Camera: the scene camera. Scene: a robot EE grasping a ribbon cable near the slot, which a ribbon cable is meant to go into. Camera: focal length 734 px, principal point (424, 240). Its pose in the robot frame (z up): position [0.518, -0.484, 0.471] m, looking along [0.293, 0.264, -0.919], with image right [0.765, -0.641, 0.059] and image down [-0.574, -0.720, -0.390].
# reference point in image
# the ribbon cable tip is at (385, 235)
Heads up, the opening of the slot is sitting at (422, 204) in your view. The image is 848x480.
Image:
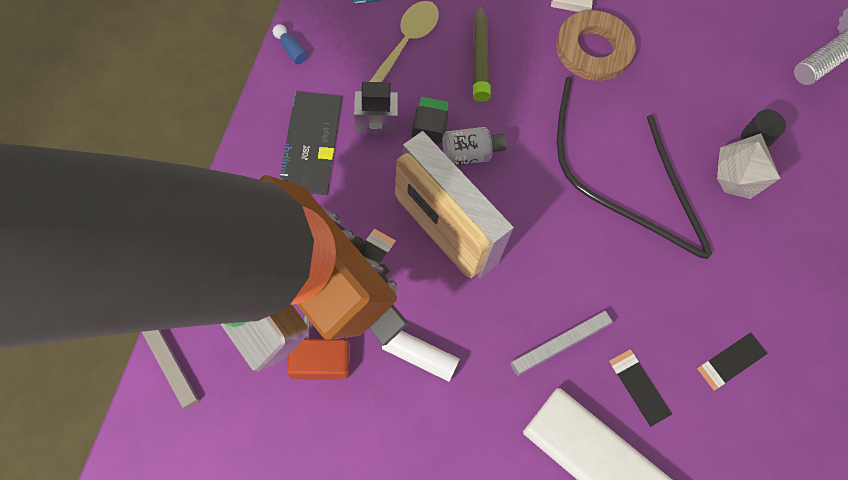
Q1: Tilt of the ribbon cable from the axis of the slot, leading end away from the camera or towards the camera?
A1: Away

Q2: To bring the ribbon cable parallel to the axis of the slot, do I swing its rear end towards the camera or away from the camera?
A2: Away

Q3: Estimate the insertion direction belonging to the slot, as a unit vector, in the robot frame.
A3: [1.00, 0.00, 0.00]

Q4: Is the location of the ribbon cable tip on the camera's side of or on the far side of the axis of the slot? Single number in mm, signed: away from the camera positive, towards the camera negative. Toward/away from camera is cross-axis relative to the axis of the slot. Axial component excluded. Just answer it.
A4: 5

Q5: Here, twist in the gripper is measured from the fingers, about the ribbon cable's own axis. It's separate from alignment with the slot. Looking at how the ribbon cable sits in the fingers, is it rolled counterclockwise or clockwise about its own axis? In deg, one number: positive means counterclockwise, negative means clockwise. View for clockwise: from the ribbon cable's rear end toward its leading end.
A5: 11

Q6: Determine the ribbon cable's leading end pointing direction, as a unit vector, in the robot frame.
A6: [0.96, 0.28, 0.02]

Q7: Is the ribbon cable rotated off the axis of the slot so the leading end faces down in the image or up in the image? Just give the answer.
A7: Up

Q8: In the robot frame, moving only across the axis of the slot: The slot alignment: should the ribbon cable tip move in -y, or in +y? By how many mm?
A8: 0 mm

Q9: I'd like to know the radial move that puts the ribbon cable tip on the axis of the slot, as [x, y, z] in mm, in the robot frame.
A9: [0.0, 0.1, 5.7]

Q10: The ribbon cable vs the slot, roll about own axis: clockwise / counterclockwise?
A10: Counterclockwise

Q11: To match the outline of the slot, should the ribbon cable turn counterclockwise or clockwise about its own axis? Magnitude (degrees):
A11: Clockwise, 11°

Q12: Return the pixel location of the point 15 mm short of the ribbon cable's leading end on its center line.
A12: (372, 251)

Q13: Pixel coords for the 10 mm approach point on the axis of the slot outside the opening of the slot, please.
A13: (410, 212)

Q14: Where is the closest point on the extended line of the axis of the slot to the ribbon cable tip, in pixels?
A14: (385, 231)

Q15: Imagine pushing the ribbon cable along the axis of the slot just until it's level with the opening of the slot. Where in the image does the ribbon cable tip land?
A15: (421, 208)

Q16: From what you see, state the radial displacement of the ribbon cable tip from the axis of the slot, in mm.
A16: 6 mm
